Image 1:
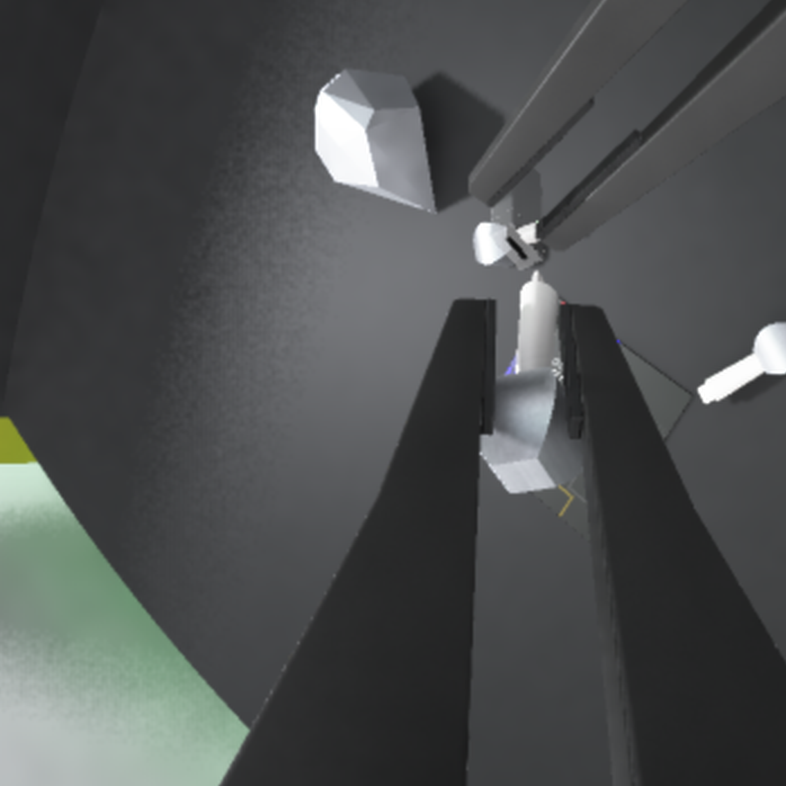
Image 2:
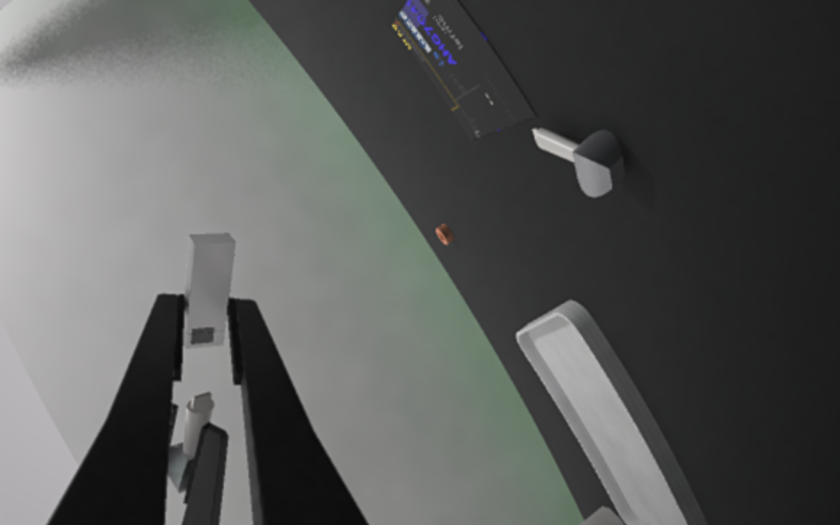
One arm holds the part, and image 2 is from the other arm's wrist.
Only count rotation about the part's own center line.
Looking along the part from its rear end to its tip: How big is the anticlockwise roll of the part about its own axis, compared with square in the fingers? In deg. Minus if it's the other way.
26.3

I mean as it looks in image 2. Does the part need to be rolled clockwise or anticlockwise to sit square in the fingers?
anticlockwise

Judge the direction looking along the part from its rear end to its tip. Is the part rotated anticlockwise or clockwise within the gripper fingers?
anticlockwise
